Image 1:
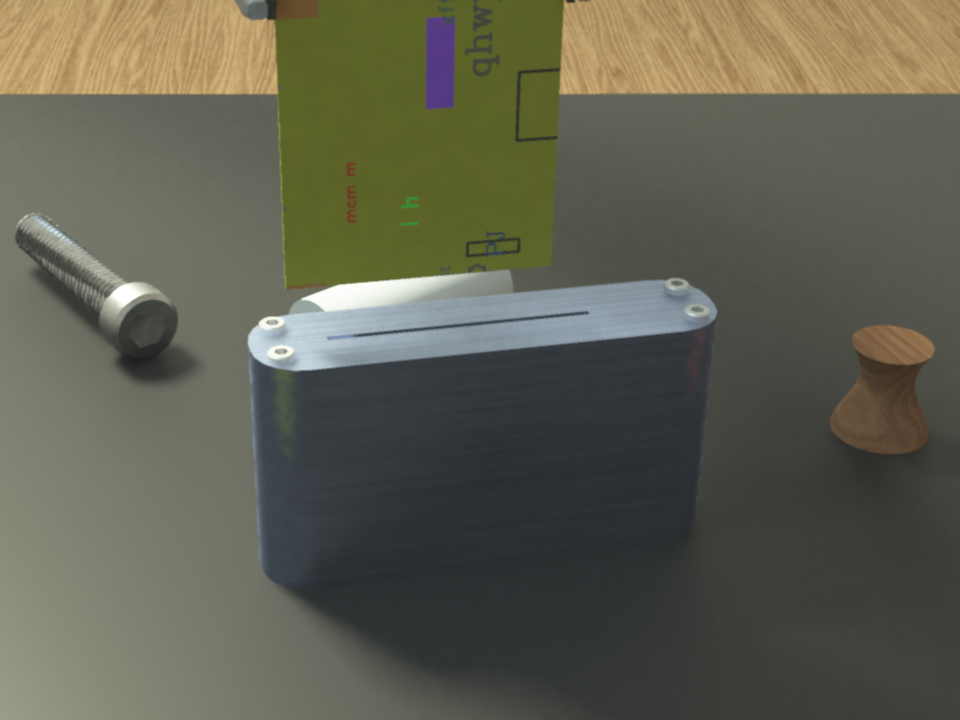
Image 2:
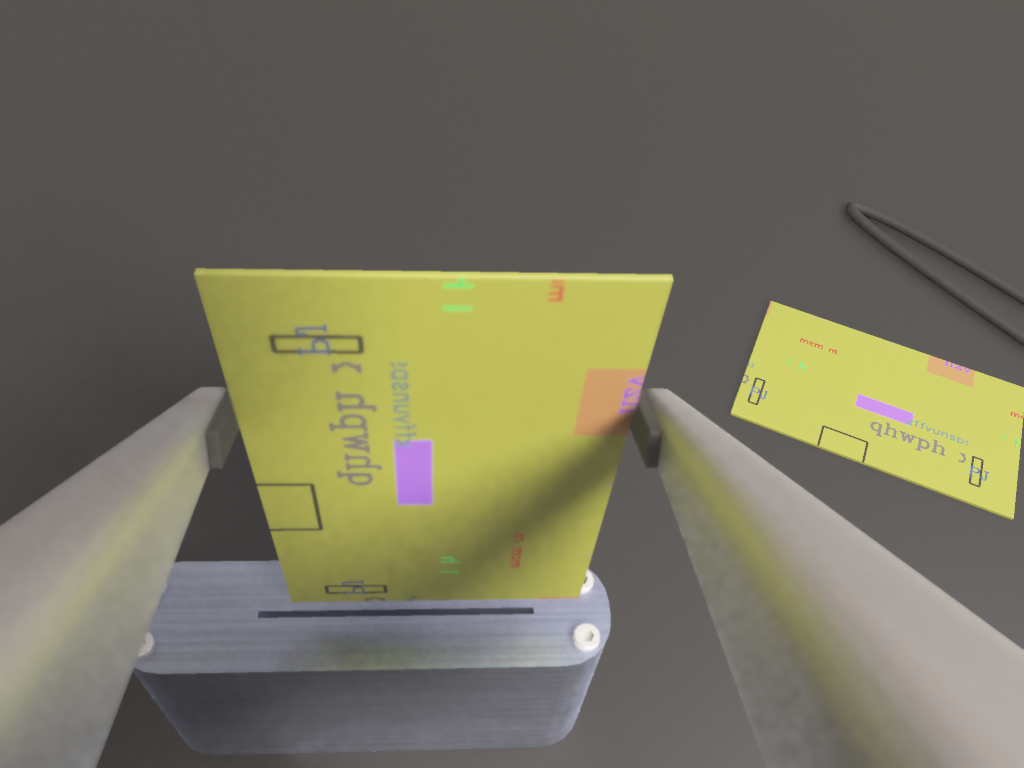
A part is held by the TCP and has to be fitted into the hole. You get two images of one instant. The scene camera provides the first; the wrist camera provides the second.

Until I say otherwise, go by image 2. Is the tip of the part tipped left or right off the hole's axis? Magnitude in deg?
0°
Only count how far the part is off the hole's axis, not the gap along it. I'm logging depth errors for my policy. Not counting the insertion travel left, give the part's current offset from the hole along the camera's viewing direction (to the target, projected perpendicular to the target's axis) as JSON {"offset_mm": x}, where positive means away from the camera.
{"offset_mm": -2.4}
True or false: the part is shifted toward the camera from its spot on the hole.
True
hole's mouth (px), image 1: (460, 325)
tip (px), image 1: (420, 277)
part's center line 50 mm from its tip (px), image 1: (421, 34)
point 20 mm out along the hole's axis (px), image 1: (461, 235)
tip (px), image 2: (437, 598)
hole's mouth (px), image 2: (397, 612)
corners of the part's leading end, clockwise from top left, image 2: (299, 598), (571, 594), (571, 599), (299, 602)
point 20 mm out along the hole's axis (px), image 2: (393, 566)
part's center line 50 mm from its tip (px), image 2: (437, 450)
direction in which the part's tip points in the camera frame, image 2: [-0.06, 0.61, 0.79]
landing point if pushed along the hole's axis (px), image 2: (437, 621)
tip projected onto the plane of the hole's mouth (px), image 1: (420, 324)
